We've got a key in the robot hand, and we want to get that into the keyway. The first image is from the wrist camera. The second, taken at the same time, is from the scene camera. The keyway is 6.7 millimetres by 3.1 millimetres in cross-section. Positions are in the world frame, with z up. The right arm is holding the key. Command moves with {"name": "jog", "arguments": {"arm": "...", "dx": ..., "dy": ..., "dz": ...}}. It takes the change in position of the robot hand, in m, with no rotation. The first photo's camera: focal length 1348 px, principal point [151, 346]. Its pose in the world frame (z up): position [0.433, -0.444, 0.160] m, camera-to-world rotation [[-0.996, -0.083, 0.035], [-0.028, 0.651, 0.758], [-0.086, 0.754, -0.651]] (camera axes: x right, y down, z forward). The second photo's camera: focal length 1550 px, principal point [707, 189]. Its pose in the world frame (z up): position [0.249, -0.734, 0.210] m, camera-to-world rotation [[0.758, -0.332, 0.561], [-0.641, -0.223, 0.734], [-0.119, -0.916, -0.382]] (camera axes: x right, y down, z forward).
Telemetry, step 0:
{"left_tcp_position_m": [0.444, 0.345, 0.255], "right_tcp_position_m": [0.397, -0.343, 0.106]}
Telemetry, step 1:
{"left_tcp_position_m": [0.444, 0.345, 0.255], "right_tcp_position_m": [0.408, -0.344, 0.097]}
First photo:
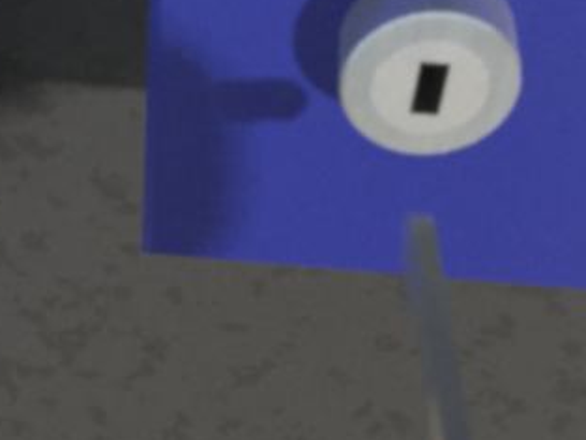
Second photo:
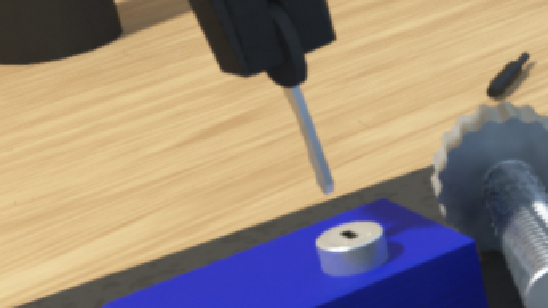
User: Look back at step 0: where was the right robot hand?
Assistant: [0.397, -0.343, 0.106]

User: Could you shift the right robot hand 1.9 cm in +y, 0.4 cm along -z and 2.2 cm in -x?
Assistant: {"name": "jog", "arguments": {"arm": "right", "dx": -0.022, "dy": 0.019, "dz": -0.004}}
